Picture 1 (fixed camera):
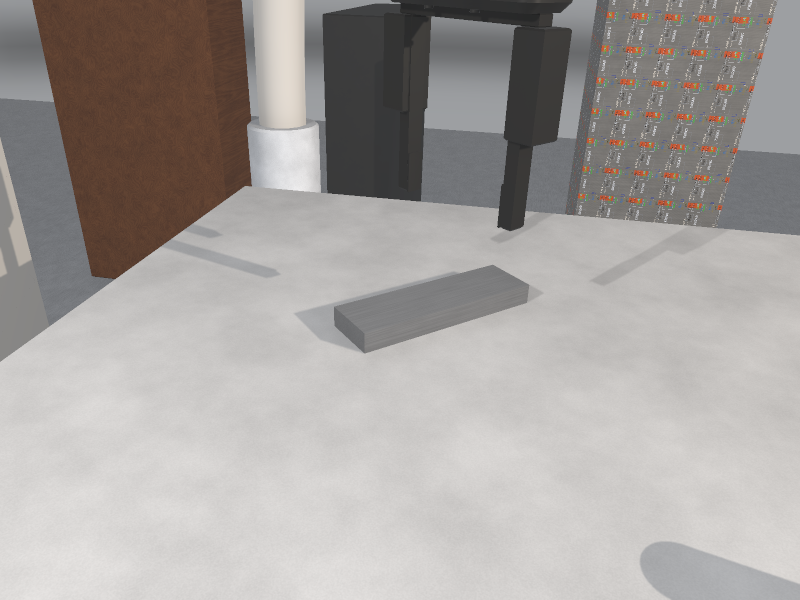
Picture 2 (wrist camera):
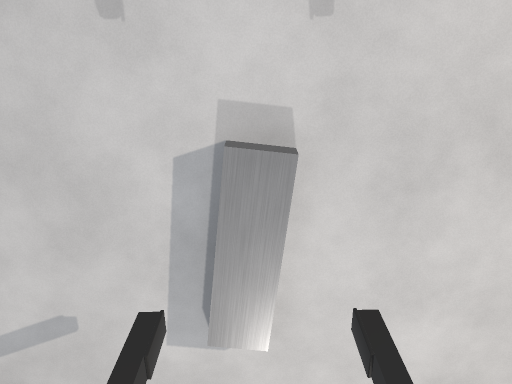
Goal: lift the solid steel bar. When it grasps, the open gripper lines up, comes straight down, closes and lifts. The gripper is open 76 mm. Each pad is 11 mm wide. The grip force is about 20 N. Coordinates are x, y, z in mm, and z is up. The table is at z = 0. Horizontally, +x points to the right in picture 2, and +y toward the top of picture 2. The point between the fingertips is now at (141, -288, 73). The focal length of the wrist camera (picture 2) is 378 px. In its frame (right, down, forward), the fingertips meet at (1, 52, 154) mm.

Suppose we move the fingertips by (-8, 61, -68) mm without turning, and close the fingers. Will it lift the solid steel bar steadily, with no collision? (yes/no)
no
